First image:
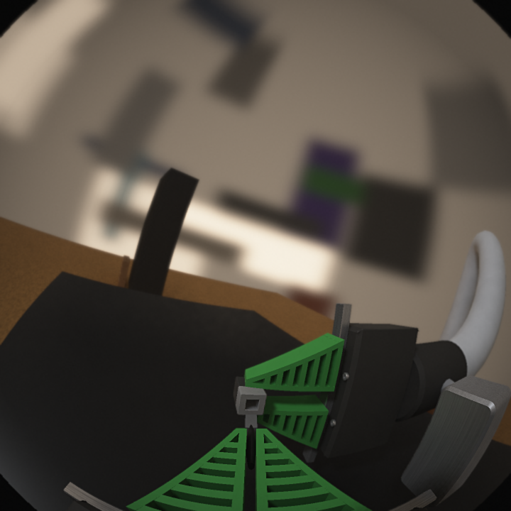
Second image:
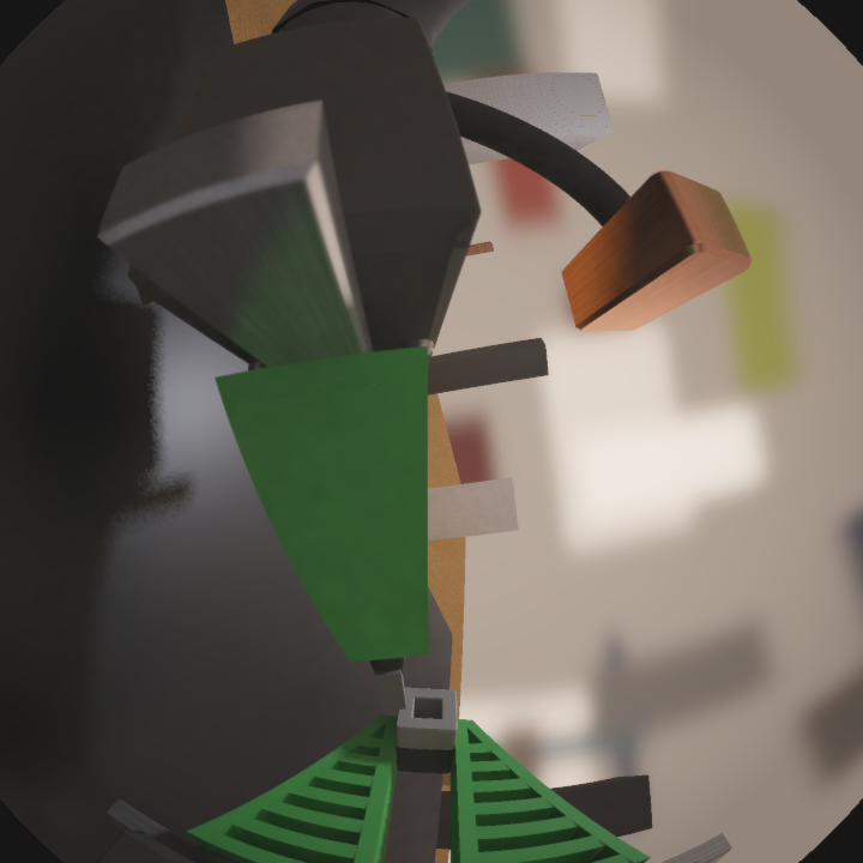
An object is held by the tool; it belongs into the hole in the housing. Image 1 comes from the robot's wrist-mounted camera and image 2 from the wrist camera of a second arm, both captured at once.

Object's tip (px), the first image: (251, 418)
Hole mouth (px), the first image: (252, 405)
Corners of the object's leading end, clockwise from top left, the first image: (245, 414), (256, 414), (256, 421), (245, 421)
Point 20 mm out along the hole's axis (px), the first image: (260, 425)
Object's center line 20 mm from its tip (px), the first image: (251, 443)
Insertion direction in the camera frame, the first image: [-0.19, 0.16, 0.97]
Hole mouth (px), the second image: (427, 707)
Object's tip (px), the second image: (393, 702)
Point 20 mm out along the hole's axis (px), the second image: (430, 652)
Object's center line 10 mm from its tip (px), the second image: (388, 672)
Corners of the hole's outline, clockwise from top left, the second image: (414, 697), (441, 698), (441, 718), (412, 716)
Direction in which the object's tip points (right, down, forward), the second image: [0.07, 1.00, -0.05]
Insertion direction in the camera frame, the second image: [-0.04, 0.99, 0.11]
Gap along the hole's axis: 1.4 mm
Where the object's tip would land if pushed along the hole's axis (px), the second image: (393, 706)
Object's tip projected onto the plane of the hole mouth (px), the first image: (250, 416)

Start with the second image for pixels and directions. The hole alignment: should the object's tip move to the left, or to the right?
Right

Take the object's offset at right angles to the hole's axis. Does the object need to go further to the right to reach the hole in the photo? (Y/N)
Y

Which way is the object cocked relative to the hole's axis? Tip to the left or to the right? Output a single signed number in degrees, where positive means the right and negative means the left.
6

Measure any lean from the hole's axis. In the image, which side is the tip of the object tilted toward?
Right

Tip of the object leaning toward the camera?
Yes

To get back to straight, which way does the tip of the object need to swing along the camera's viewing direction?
Away from the camera

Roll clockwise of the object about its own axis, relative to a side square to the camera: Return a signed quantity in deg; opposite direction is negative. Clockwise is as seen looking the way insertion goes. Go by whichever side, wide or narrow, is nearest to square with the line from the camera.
5
